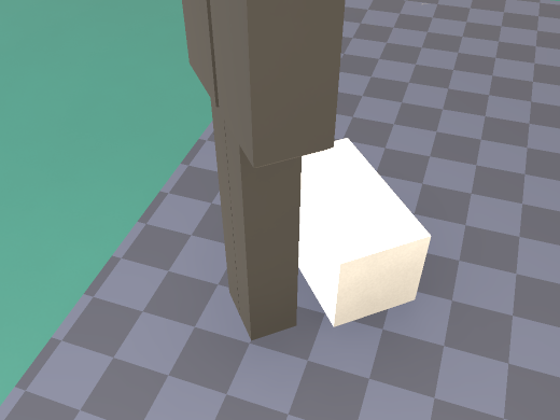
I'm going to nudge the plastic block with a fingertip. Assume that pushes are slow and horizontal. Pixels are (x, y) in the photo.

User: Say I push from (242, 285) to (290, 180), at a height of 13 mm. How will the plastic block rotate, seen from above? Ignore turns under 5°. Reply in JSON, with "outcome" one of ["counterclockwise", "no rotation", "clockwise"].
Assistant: {"outcome": "clockwise"}

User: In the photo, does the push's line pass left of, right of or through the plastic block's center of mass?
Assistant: Left of it

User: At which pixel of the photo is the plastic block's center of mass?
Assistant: (341, 227)

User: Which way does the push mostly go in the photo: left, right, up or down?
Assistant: up
